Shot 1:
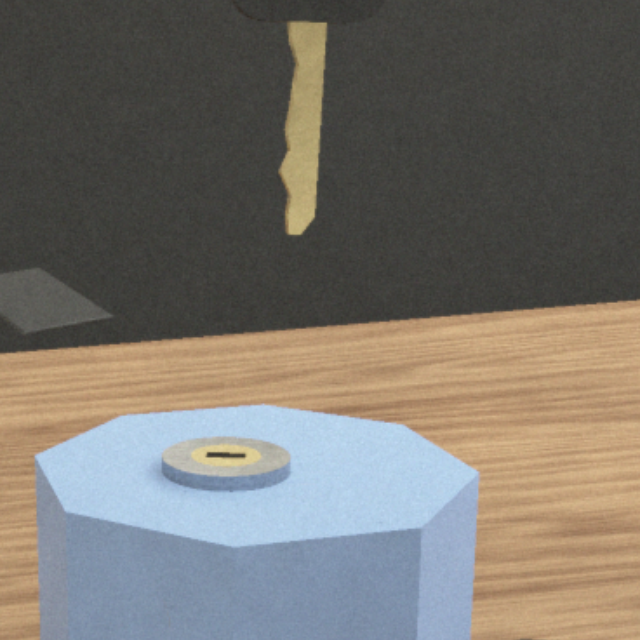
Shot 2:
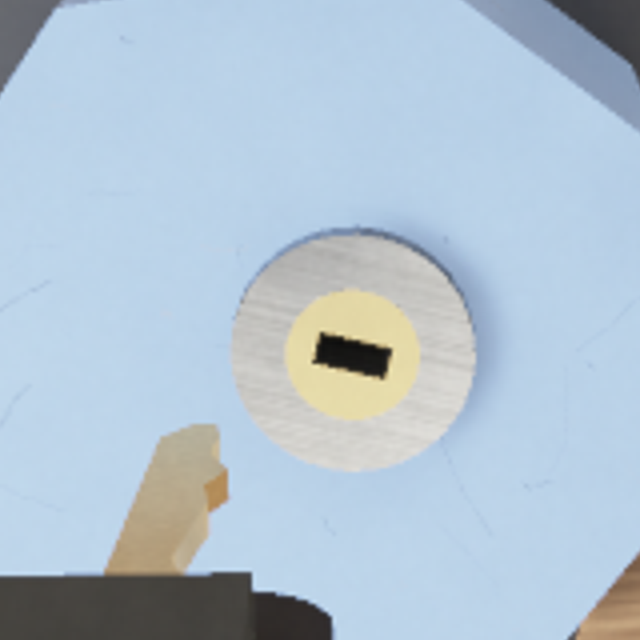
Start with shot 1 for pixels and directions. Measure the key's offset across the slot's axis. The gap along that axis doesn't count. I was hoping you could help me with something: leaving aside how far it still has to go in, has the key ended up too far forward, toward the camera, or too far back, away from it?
forward
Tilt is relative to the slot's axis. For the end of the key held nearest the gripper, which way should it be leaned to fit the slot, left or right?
left
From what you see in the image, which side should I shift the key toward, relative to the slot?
The left
